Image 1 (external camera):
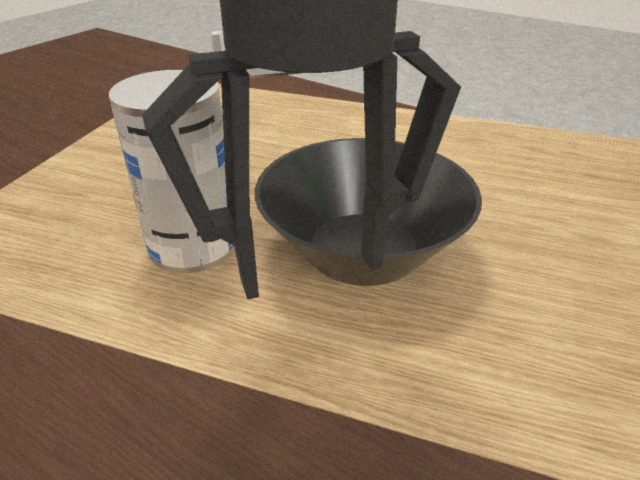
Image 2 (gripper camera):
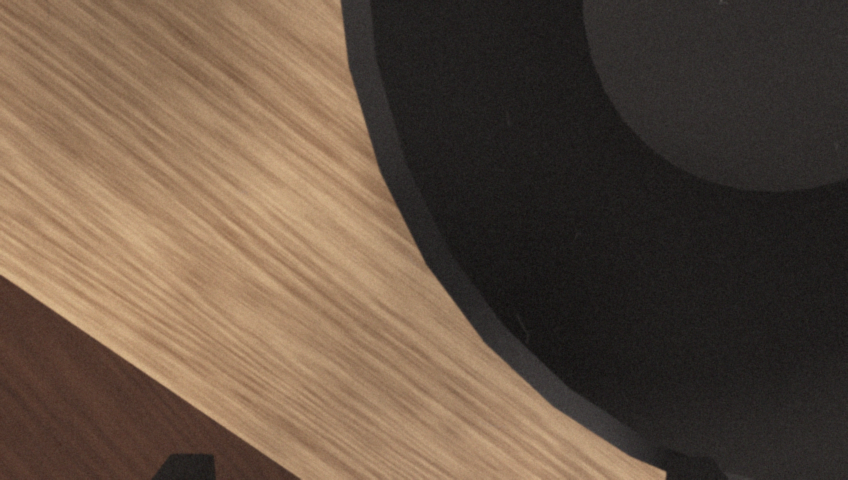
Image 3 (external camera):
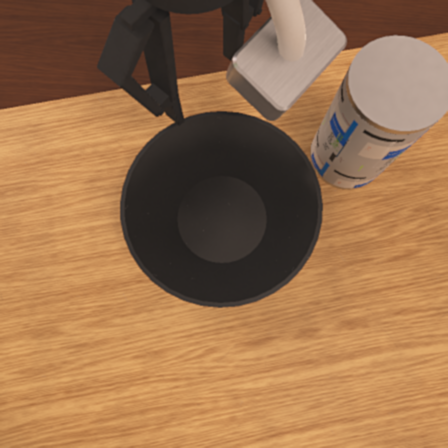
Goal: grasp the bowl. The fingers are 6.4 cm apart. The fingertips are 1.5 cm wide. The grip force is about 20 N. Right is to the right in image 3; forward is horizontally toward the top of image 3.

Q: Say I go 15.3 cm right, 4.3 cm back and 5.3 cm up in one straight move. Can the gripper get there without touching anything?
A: No.
